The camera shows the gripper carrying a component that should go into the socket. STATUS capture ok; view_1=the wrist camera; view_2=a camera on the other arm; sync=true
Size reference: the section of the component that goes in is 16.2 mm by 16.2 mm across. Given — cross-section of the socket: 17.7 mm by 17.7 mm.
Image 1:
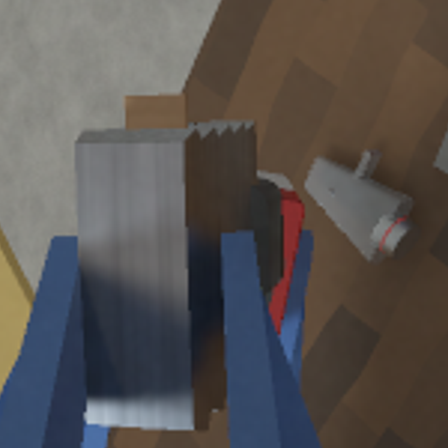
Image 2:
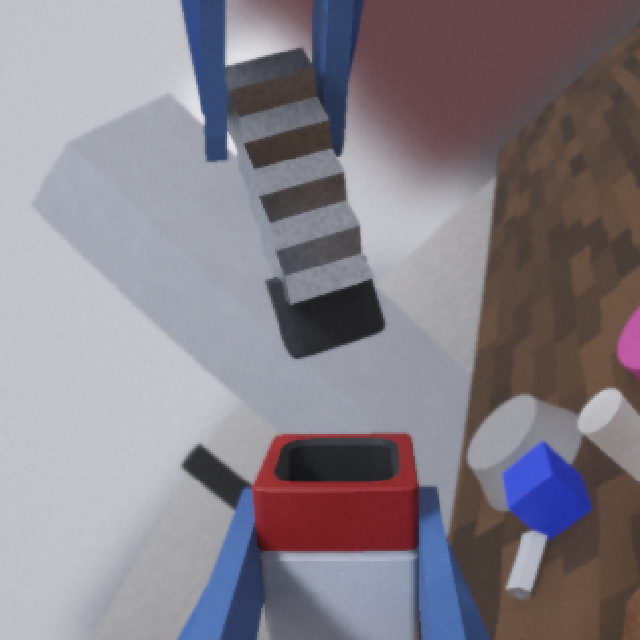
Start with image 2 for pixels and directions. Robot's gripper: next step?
Swing the component's back end 14.9° right, pivoting on its tip. Turn it 13.0° clockwise, as seen from its back end. Shift the component 8.3 mm closer to the camera. Then guide it straight in.

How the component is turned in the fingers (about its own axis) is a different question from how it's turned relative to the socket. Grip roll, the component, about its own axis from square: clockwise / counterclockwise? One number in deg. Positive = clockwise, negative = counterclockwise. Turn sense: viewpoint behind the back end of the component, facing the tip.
0.3
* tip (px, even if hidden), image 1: [228, 233]
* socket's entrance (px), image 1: [217, 261]
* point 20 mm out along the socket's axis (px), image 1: [221, 292]
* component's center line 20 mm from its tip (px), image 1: [193, 254]
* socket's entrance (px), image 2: [338, 458]
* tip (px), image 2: [334, 339]
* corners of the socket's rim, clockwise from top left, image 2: [290, 440], [392, 438], [394, 479], [276, 480]
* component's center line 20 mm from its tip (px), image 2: [299, 223]
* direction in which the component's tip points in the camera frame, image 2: [0.28, 0.96, 0.08]
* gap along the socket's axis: 17.9 mm
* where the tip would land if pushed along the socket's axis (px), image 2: [338, 440]
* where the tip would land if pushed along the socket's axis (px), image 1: [225, 211]

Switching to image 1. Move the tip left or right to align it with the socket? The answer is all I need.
left

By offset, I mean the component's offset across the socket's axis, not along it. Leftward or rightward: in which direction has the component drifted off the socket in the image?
Rightward
